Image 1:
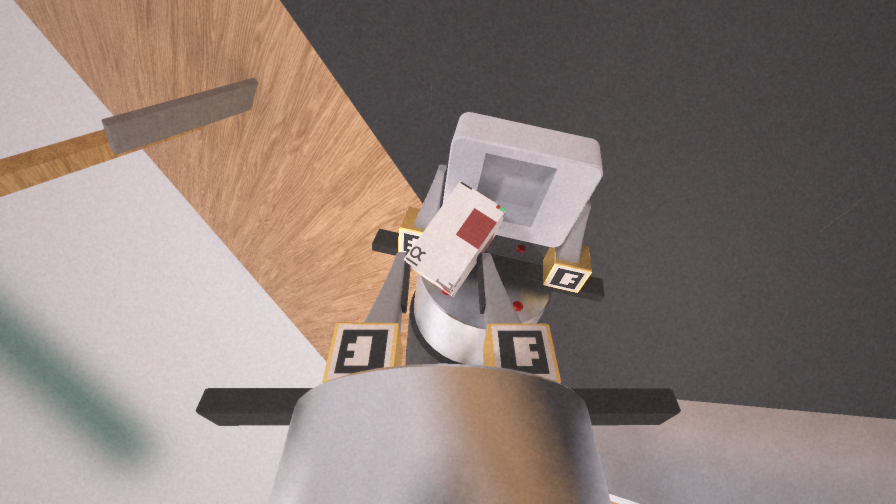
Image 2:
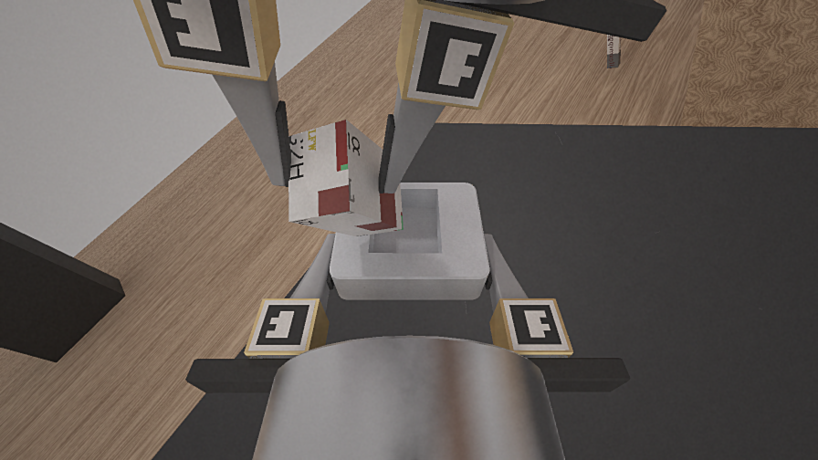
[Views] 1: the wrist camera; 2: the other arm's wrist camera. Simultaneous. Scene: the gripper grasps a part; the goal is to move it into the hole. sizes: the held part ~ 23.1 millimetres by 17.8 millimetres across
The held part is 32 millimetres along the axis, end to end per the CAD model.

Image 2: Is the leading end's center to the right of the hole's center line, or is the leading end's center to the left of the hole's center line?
left

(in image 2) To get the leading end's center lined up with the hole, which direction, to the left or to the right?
right

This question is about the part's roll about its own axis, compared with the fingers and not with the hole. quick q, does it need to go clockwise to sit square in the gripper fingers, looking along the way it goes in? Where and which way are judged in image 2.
yes

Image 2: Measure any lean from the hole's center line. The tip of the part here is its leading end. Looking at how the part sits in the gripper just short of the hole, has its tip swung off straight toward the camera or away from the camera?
Its tip has swung 27° away from the camera.

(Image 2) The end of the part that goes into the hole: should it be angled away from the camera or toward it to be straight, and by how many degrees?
Toward the camera, 27°

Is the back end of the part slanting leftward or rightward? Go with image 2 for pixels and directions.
It slants leftward.

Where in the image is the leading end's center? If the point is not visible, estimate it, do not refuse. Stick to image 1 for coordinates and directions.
(481, 206)

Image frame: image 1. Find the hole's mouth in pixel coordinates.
(510, 193)

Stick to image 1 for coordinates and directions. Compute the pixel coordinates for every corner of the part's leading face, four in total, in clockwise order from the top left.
(460, 180), (506, 209), (500, 228), (461, 204)

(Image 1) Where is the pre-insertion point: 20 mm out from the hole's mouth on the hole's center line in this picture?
(505, 232)

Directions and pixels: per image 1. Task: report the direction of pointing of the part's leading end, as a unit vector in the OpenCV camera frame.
[0.57, -0.81, 0.14]

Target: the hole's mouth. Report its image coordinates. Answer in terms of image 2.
(405, 218)

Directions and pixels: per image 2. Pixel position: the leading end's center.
(377, 199)

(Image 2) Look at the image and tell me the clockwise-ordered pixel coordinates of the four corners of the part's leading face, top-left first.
(353, 172), (398, 162), (403, 229), (355, 236)

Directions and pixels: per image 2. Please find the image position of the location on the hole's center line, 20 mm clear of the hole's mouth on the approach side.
(405, 178)

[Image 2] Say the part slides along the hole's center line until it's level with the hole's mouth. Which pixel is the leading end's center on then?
(379, 218)

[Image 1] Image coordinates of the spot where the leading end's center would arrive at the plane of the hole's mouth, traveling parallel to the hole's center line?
(485, 188)

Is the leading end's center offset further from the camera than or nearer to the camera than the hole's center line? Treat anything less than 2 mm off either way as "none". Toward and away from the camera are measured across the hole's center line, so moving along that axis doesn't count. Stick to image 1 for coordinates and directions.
none

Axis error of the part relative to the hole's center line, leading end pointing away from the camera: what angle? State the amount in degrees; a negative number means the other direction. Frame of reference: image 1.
-27

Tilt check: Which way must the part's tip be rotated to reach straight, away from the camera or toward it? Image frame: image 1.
The tip must be rotated 27° away from the camera.

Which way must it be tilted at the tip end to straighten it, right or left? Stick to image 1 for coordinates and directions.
left

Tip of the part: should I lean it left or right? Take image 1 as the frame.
Left.
